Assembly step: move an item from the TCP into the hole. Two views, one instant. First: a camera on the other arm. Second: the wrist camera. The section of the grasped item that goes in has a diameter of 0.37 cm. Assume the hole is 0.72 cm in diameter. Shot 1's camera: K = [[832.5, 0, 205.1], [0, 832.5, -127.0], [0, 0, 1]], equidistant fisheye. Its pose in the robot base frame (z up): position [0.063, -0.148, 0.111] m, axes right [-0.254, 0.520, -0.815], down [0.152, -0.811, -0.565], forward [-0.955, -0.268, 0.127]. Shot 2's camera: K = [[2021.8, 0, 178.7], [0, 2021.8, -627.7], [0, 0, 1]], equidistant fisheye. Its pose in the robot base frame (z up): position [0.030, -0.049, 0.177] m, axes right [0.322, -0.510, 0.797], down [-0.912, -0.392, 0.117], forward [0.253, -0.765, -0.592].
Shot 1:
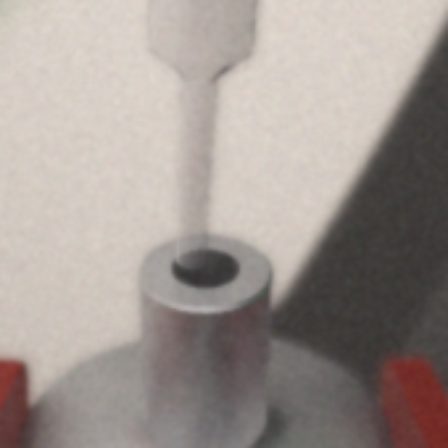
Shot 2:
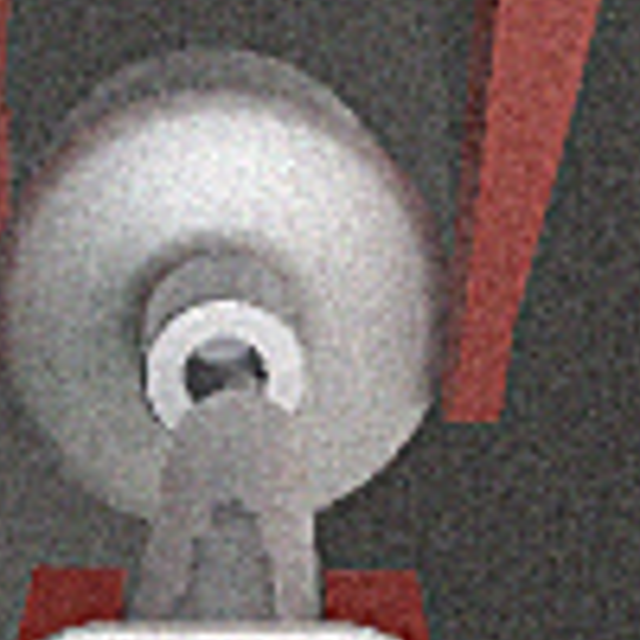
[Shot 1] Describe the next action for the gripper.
Swing the item's rear end 2 deg to the left, pivoting on its tip. Move the item 1.5 mm to the right. Then slide it straight in.
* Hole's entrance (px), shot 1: [205, 268]
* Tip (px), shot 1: [191, 260]
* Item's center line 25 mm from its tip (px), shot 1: [201, 44]
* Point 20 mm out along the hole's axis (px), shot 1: [205, 96]
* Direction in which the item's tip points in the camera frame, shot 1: [-0.04, 0.98, 0.19]
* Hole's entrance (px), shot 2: [225, 376]
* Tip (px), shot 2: [242, 389]
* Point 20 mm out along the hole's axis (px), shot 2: [230, 433]
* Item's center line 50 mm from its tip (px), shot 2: [231, 544]
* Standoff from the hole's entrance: 0.2 mm
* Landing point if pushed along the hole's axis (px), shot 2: [241, 388]
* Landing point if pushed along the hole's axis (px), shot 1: [191, 262]
